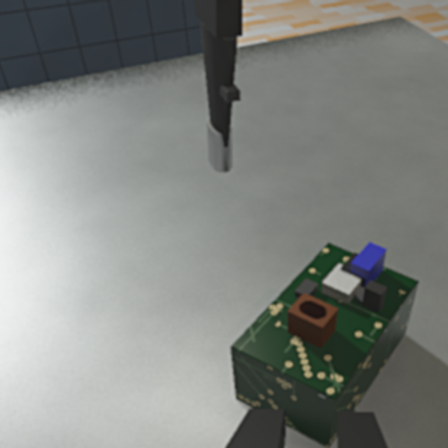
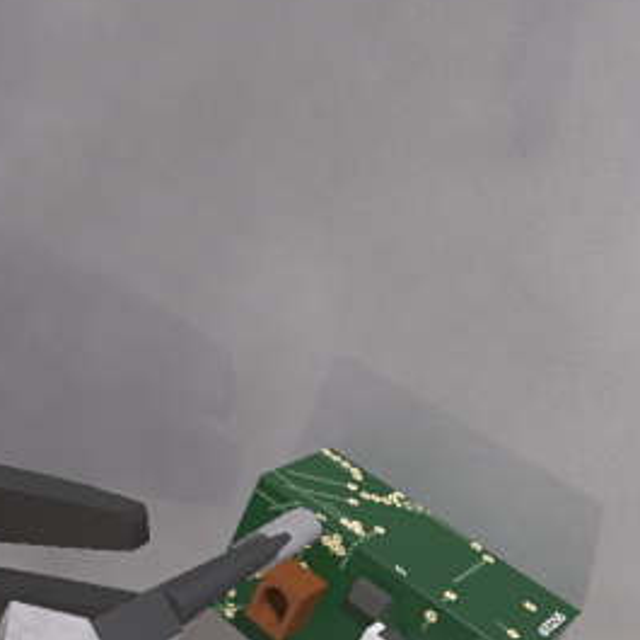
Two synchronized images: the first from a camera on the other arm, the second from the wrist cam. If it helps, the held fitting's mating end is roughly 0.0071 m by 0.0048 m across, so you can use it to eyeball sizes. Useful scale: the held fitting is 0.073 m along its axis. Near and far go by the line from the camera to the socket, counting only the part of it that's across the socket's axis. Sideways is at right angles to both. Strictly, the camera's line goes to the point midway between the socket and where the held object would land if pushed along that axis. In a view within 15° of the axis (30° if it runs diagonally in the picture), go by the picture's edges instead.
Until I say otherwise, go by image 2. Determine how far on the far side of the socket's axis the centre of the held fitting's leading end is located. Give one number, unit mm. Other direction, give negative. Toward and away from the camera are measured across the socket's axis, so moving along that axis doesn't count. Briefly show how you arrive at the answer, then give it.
Image 2: tip at (300, 527), socket at (272, 606)
Image 1: tip at (220, 165), socket at (313, 309)
Let g be the gap along the axis, d the offset away from image 2's camera, and s the offset downward in image 2
s ≈ -8.1 mm
In image 2 it looks -8.4 mm out along the axis: 0.65 g + 0.76 d + 0.03 s = -8.4
In image 1 it looks 32.9 mm out along the axis: 0.7 g - 0.6 d + 0.4 s = 32.9
Solving: g = 24.5 mm, d = -31.7 mm
Answer: -31.7

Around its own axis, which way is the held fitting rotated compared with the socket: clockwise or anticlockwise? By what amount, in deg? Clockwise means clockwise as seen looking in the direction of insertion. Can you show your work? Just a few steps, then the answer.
Across its tip, its midline runs from (291, 512) to (309, 541)
Matched to the socket, that would run from (286, 517) to (313, 536)
So it's rolled about 30° clockwise
Answer: Clockwise, 30 deg

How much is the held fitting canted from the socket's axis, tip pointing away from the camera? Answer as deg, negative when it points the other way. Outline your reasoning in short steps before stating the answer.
If it were straight, the held fitting would be seen about 37° from end-on
It's seen about 39° from end-on
Its tail end leans 39 - 37 = 2° further from the camera, so its tip points nearer to the camera
Answer: -2

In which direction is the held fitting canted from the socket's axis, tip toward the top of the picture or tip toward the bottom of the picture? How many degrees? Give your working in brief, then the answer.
Tip at (300, 527)
30 mm back along its center line: (149, 617)
If it were straight, that would be at (148, 600)
The difference has a component of 15.1 px toward the bottom of the picture
At about 9.34 px/mm, that's 15.1 / 9.34 = 1.6 mm
Its tail end leans asin(1.6 / 30) = 3° that way, so its tip points toward the top of the picture
Answer: Up, 3 deg

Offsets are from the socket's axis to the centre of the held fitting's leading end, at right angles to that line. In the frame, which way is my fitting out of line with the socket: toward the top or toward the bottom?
top

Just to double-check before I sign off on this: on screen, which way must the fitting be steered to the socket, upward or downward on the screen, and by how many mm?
Downward, 8.1 mm
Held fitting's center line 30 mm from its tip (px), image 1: (218, 32)
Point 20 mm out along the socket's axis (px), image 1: (317, 247)
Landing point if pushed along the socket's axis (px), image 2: (393, 481)
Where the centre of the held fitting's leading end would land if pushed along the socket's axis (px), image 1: (227, 246)

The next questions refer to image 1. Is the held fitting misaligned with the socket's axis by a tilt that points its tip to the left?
Yes

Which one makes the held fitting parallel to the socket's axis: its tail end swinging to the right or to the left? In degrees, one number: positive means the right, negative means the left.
-4

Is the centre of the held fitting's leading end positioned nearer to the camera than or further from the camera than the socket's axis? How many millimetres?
Further, 24.4 mm

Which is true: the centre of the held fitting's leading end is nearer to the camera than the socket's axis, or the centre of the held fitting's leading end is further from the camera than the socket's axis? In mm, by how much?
Further, 24.4 mm
